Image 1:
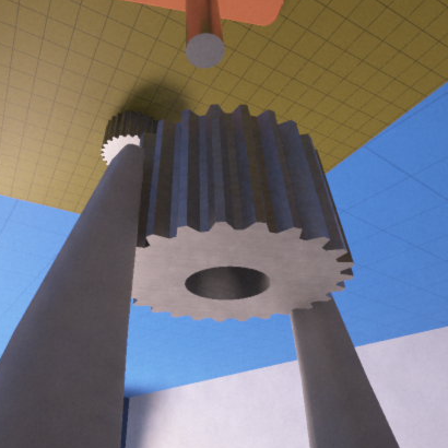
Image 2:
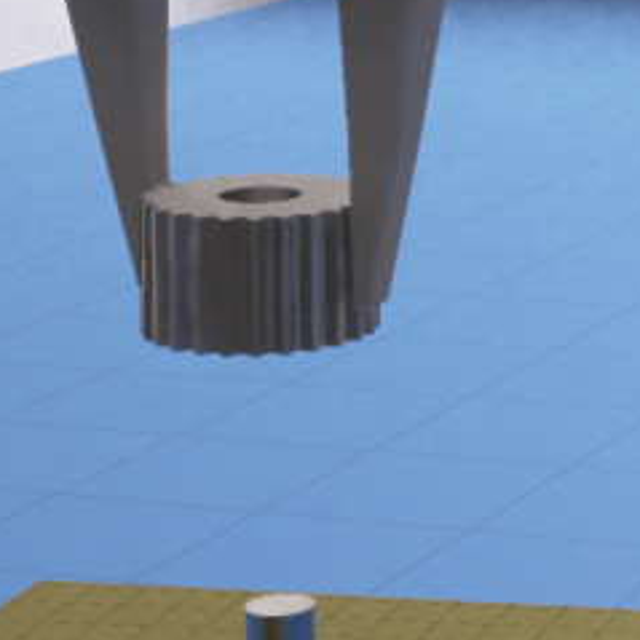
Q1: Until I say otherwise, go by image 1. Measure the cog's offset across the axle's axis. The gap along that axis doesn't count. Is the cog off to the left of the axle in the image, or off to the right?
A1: It's off to the right.
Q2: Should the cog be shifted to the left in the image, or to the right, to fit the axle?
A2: It should be shifted to the left.
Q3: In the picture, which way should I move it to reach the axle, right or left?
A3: left
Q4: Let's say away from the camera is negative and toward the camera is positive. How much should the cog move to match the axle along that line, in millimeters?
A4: +1 mm
